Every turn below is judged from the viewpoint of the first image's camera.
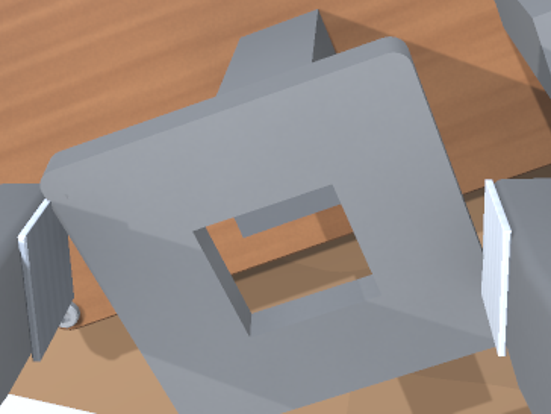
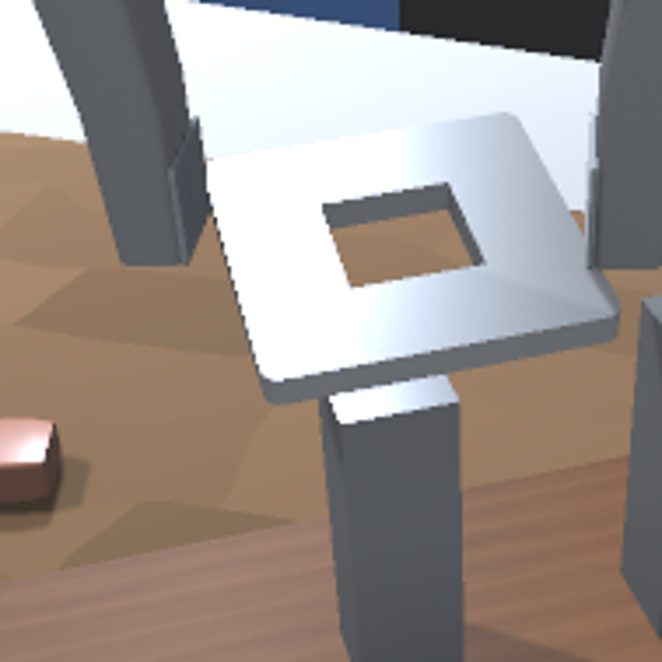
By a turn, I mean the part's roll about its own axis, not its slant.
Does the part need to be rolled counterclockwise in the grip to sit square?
no
